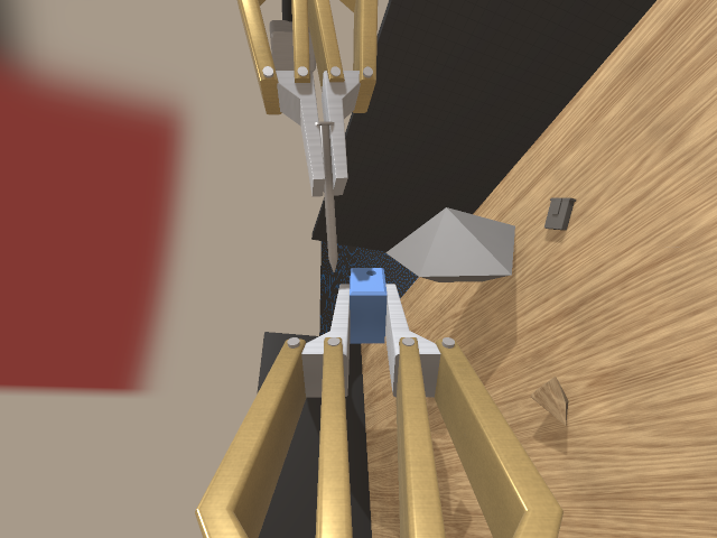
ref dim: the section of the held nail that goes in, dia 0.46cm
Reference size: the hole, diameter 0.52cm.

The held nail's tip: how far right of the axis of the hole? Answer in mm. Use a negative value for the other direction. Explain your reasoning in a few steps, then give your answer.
Tip at x=334, y=272, hole at x=371, y=272
Gap along the axis ≈ 2.8 mm
Pushed straight in, it lands at x=334, y=276
Its miss has a component of 37.0 px left
Scale that way ≈ 1.95 px/mm
Offset = 37.0 / 1.95 = 19.0 mm
Answer: -19.0
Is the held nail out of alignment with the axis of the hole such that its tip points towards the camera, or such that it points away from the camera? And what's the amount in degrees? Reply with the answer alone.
17° towards
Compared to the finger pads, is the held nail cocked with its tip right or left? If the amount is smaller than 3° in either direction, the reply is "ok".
ok
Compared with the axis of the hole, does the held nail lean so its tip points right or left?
right
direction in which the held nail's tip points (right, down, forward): [0.05, 0.97, 0.22]
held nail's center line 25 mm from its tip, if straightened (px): x=332, y=225
